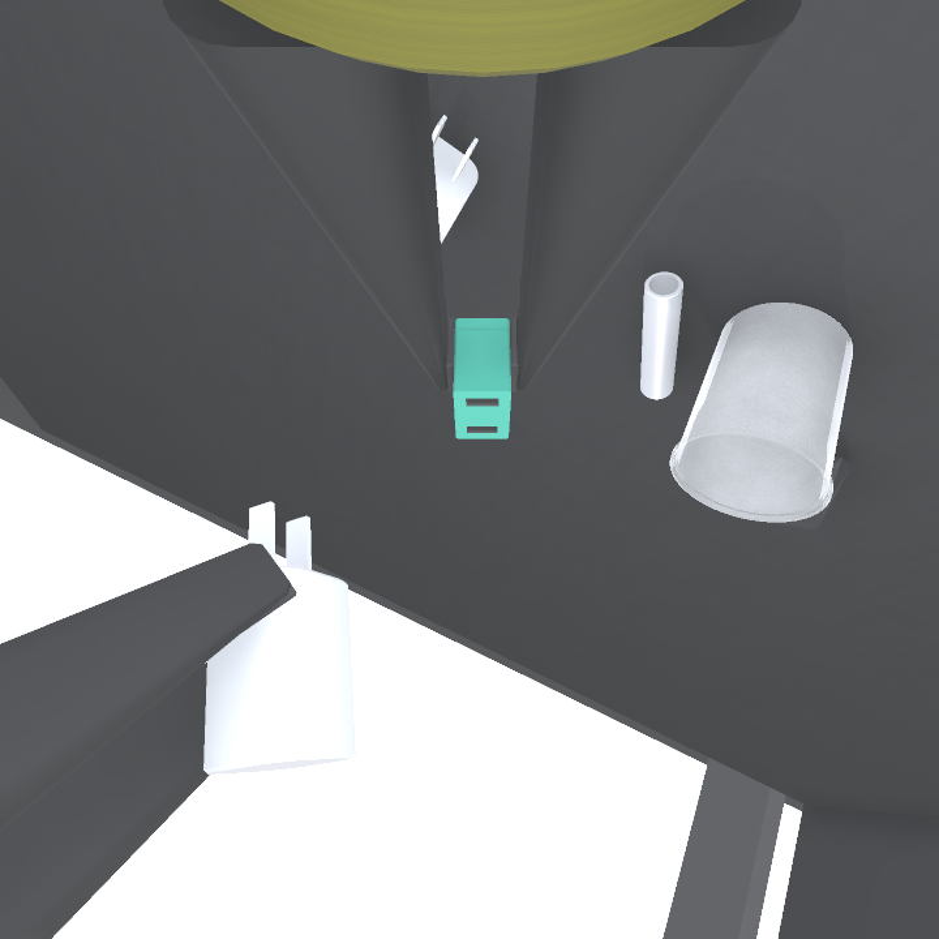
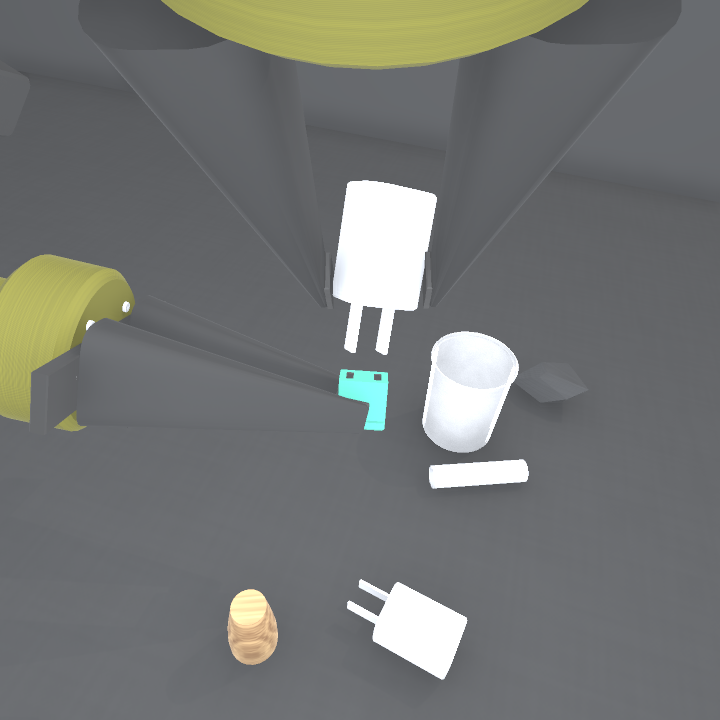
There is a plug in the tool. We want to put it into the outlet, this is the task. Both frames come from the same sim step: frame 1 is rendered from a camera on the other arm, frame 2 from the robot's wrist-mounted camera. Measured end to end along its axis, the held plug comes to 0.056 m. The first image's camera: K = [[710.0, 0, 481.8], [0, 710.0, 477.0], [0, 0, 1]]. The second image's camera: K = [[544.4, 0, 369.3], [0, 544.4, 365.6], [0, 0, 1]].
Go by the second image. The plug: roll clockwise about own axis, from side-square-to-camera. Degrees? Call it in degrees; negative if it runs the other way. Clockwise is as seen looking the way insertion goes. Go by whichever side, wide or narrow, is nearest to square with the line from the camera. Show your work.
Across its leading end, its midline runs from [347, 351] to [382, 353]
Square to the camera, that would run from [346, 348] to [385, 355]
So it's rolled about 28° anticlockwise
=> -28
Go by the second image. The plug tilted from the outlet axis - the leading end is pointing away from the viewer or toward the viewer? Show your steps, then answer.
If it were straight, the plug would be seen about 72° from end-on
It's seen about 79° from end-on
Its tail end leans 79 - 72 = 7° away from the viewer, so its leading end points toward the viewer
=> Toward
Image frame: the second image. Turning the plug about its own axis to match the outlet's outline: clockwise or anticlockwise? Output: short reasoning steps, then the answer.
Across its leading end, its midline runs from [347, 351] to [382, 353]
Matched to the outlet, that would run from [345, 348] to [385, 355]
So it's rolled about 27° anticlockwise
=> Clockwise
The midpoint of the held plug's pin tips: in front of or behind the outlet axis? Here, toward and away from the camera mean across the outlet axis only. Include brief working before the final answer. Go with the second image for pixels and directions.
The second image: leading end at [365, 352], outlet at [363, 376]
The first image: leading end at [280, 512], outlet at [482, 416]
Let g be the gap along the axis, d the offset away from the second image's camera, and s the offset to the right in the second image
s ≈ 0.0 mm
In the second image it looks 8.7 mm out along the axis: 0.94 g + 0.35 d = 8.7
In the first image it looks -48.1 mm across the axis (right is positive): 1.0 d = -48.1
Solving: g = 27.2 mm, d = -48.1 mm
=> In front
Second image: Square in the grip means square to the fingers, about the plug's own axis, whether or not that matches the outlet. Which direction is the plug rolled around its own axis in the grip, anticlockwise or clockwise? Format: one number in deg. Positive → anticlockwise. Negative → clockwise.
28
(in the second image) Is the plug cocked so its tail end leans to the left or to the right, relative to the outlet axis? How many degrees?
5° right
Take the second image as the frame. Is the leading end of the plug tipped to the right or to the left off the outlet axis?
Left
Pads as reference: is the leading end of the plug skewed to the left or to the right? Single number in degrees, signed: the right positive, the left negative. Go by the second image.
-10
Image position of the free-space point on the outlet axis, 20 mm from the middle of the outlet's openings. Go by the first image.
[482, 484]
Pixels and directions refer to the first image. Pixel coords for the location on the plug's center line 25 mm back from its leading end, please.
[281, 615]
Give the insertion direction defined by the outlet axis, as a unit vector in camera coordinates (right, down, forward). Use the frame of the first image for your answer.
[0.00, -0.88, 0.48]
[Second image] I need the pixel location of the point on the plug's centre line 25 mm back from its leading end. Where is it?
[376, 282]
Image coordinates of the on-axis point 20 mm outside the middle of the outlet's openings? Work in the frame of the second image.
[366, 334]
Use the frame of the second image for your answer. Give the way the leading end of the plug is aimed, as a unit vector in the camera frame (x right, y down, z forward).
[-0.16, 0.96, 0.22]
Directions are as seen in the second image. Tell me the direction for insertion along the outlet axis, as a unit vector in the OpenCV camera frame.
[-0.07, 0.94, 0.34]
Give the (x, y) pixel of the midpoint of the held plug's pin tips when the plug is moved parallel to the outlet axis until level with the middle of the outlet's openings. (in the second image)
[360, 421]
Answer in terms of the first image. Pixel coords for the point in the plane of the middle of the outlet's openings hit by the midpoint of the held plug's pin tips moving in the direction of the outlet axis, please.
[295, 415]
